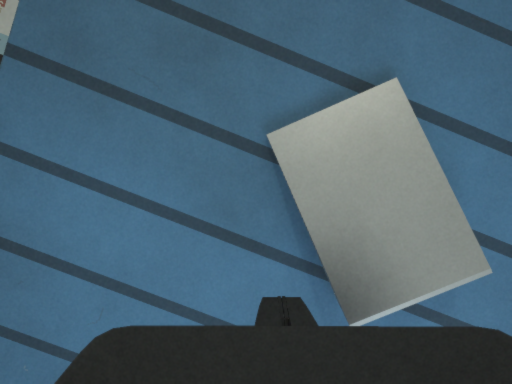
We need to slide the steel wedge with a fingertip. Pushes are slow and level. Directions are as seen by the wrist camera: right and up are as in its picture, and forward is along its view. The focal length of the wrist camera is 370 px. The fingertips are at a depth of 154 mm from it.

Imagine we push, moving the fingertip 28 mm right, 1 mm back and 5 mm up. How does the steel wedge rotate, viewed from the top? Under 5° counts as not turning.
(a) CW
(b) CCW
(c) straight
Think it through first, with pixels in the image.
The push goes from (281, 304) to (349, 293).
In the image, it goes mostly right.
The center of mass is at (379, 221). Projected to the push's height, it's at (386, 226).
The push's line passes below the center of mass.
Pushing right, below the center of mass, turns it counterclockwise.
Answer: b

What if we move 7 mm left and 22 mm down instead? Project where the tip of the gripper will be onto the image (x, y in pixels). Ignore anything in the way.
(264, 356)
